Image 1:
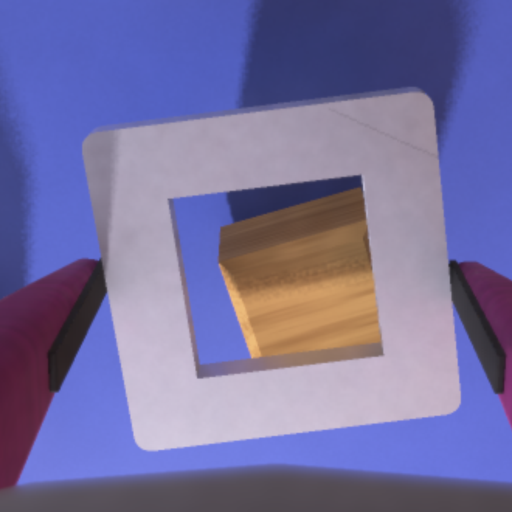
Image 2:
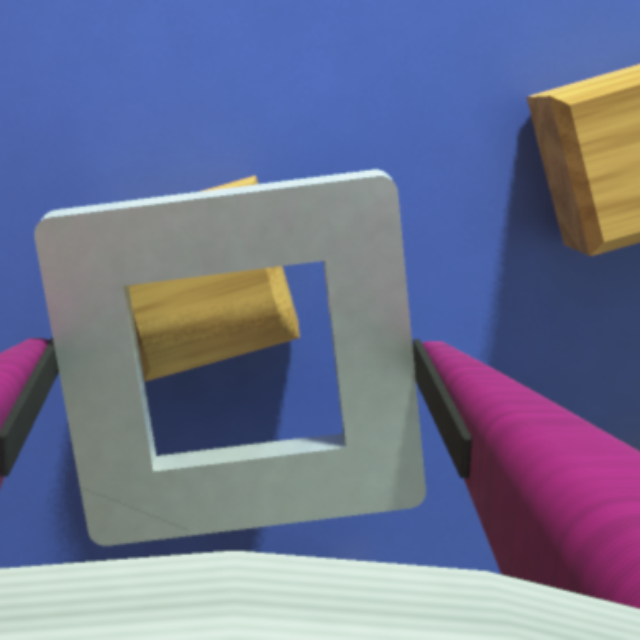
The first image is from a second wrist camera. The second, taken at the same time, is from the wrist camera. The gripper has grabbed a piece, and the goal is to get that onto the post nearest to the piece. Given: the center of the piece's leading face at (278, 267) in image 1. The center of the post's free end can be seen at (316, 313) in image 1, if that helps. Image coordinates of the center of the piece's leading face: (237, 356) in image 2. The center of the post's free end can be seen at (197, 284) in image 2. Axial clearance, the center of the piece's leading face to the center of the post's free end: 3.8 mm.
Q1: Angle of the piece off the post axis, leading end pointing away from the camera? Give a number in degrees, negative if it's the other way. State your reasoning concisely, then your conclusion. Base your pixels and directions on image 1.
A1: If it were straight, the piece would be seen about 26° from end-on
It's seen about 19° from end-on
Its tail end leans 26 - 19 = 7° nearer to the camera, so its leading end points further from the camera
Answer: +7
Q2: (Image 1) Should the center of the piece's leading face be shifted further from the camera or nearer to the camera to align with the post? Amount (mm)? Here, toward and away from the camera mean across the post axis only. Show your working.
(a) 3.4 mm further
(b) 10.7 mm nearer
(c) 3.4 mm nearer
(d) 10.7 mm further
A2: Leading end at (278, 267), post at (316, 313)
Gap along the axis ≈ 3.8 mm
Pushed straight on, it lands at (277, 257)
Its miss has a component of 60.4 px nearer to the camera
Scale that way ≈ 5.62 px/mm
Offset = 60.4 / 5.62 = 10.7 mm
Answer: d
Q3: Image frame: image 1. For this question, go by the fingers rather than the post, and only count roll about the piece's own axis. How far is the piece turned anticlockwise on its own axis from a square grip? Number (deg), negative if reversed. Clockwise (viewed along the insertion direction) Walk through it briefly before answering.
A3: Across its leading end, its midline runs from (114, 288) to (442, 247)
Square in the fingers, that would run from (112, 266) to (442, 268)
So it's rolled about 8° anticlockwise
Answer: +8
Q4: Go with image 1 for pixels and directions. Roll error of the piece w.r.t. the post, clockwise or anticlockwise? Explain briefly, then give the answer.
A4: Across its leading end, its midline runs from (114, 288) to (442, 247)
Matched to the post, that would run from (121, 312) to (438, 222)
So it's rolled about 9° clockwise
Answer: clockwise
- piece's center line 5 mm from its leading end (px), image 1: (278, 278)
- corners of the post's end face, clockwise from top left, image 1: (233, 275), (362, 238), (395, 351), (271, 385)
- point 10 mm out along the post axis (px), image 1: (320, 345)
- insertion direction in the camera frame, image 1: [-0.05, -0.34, 0.94]
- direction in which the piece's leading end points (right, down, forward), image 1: [-0.02, -0.24, 0.97]
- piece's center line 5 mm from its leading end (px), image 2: (237, 368)
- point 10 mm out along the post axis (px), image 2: (192, 296)
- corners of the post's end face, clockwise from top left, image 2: (109, 237), (244, 198), (284, 332), (150, 369)
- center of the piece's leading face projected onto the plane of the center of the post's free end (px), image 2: (238, 350)
